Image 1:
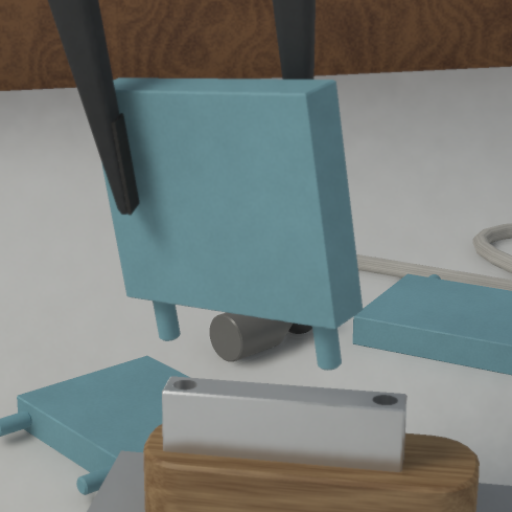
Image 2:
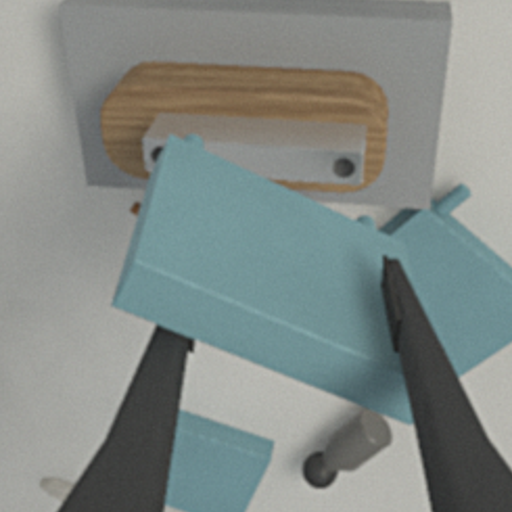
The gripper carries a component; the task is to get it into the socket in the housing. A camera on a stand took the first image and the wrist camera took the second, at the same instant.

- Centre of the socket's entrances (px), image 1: [283, 392]
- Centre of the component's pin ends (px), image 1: [246, 351]
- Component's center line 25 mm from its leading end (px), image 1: [229, 246]
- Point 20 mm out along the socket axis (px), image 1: [284, 308]
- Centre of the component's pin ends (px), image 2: [281, 184]
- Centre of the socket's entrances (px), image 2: [251, 162]
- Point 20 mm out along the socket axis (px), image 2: [236, 204]
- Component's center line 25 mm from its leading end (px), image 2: [281, 240]
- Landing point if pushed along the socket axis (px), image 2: [286, 165]
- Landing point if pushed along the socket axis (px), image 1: [245, 388]
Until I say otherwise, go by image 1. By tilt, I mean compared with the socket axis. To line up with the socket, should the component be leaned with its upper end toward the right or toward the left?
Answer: Its upper end should be leaned toward the right.
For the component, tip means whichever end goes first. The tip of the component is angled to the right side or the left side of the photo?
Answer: It is angled to the right side.
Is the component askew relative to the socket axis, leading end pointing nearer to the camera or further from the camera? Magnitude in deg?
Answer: 1° further
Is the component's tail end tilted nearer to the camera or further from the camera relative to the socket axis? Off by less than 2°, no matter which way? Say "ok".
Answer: ok
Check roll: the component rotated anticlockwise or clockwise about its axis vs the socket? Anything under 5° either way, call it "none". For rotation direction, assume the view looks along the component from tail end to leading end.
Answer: Clockwise
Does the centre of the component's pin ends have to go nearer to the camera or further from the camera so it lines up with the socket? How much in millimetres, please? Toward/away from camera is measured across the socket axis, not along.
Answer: 1.7 mm nearer
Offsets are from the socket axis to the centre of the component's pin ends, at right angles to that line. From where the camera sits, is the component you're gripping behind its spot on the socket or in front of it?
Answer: Behind
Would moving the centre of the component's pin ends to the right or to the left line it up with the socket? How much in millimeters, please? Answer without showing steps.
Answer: 8.4 mm right
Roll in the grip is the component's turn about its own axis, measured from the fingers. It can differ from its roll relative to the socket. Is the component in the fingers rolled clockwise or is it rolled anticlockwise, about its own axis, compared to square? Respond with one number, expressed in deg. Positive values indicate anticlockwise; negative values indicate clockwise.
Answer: -28
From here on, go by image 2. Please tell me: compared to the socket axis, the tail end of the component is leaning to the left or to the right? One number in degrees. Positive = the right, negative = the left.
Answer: 7
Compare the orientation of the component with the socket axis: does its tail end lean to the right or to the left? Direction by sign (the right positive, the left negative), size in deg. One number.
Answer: 7
